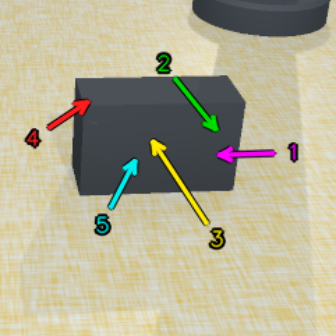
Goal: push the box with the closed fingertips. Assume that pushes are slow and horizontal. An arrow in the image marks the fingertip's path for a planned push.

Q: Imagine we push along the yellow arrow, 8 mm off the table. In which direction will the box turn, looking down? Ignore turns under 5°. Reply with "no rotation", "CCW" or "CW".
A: CCW
